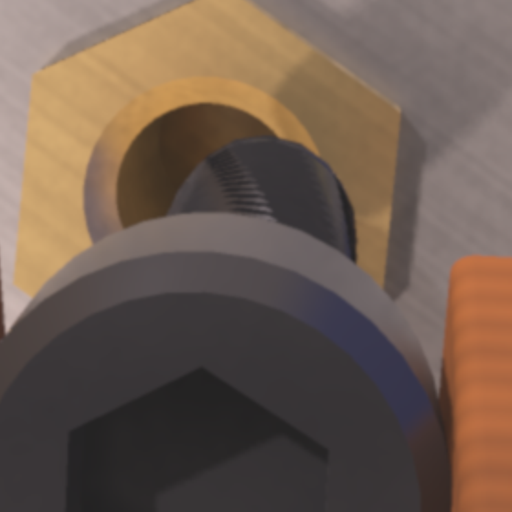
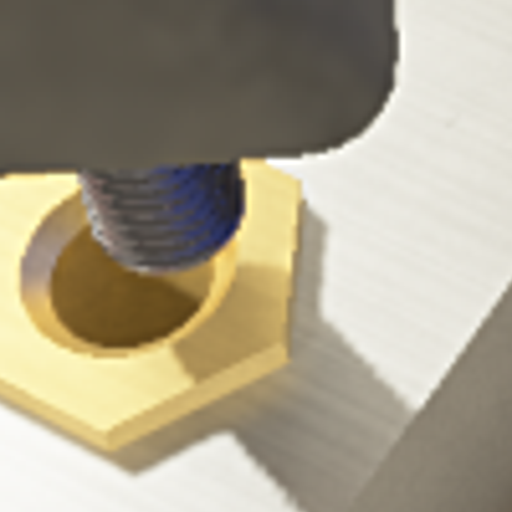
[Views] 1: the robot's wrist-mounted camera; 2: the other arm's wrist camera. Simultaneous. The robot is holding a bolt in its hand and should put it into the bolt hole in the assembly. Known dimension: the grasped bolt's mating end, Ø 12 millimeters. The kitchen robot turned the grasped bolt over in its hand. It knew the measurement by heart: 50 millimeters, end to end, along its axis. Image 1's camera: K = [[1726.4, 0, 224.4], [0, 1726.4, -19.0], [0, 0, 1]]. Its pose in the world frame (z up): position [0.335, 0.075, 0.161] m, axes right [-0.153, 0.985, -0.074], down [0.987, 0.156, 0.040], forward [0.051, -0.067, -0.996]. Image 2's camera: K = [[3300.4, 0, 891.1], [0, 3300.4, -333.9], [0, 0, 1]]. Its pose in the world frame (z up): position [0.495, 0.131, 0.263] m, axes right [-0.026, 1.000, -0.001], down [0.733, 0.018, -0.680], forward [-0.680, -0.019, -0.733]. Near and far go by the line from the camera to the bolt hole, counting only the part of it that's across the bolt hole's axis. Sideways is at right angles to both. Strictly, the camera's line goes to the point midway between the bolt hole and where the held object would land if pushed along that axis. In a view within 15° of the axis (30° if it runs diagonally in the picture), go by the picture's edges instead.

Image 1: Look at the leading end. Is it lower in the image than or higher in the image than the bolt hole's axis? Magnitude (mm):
lower, 0.5 mm
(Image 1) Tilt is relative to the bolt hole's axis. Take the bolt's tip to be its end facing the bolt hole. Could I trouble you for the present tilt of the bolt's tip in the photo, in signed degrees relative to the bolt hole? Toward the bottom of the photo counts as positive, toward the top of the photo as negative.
-2°
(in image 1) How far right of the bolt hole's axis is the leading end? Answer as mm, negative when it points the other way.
4.5
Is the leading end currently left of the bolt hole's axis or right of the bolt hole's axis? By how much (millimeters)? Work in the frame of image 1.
right, 4.5 mm
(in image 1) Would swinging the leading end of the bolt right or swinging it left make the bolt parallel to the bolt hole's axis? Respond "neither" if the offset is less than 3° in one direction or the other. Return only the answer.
neither
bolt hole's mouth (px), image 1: [204, 199]
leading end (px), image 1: [264, 225]
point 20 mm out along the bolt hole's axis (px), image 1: [175, 257]
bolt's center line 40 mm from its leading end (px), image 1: [216, 425]
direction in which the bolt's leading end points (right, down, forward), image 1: [0.07, -0.07, 1.00]
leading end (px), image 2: [171, 211]
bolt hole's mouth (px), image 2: [128, 263]
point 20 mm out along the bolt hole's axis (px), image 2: [81, 114]
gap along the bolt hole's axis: 7.0 mm
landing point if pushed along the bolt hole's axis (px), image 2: [185, 262]
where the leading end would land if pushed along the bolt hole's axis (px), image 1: [269, 206]
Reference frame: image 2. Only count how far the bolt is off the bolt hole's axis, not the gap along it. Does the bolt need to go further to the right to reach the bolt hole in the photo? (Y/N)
N
